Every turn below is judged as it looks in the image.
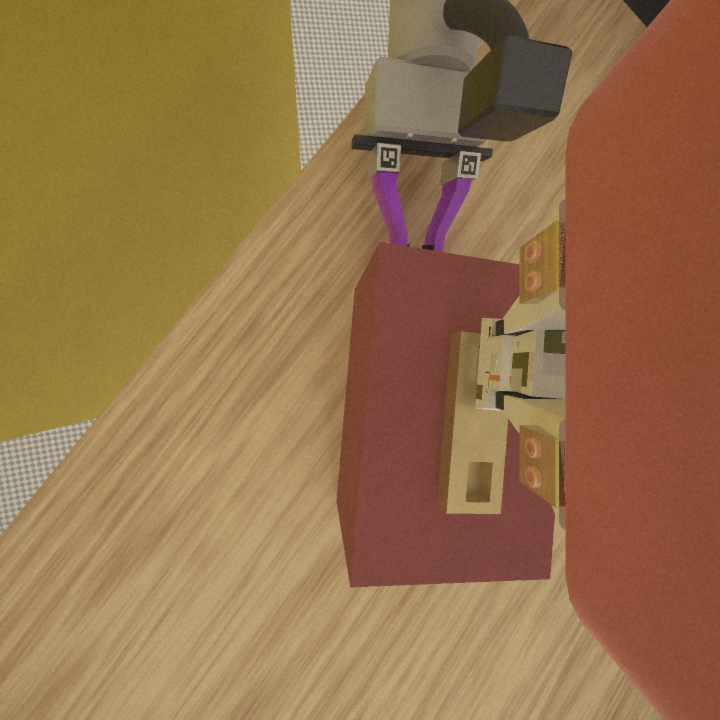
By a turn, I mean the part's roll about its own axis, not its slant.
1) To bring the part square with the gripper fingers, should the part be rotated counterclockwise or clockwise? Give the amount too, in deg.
Counterclockwise, 4 degrees
